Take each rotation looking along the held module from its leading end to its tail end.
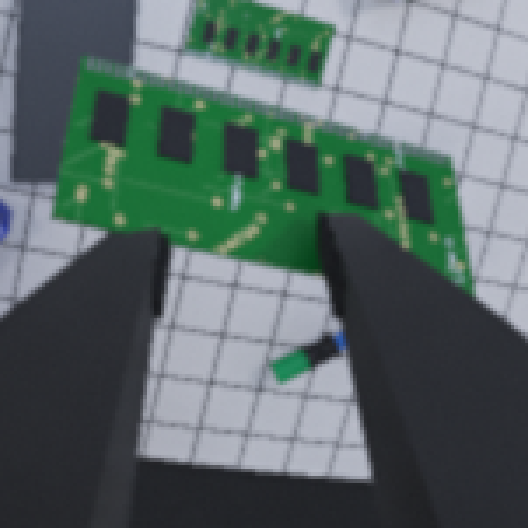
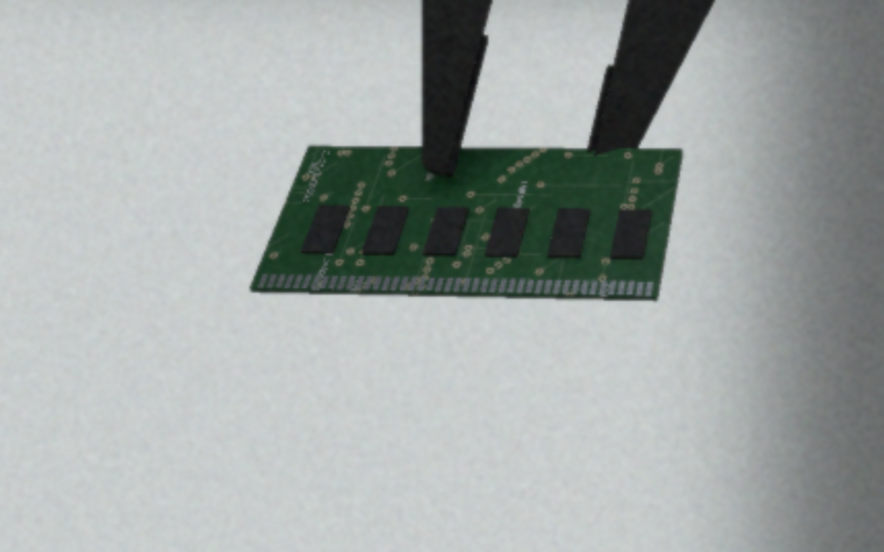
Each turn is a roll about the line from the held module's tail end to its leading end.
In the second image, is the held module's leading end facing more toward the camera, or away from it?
toward
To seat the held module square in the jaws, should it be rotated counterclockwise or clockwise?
clockwise
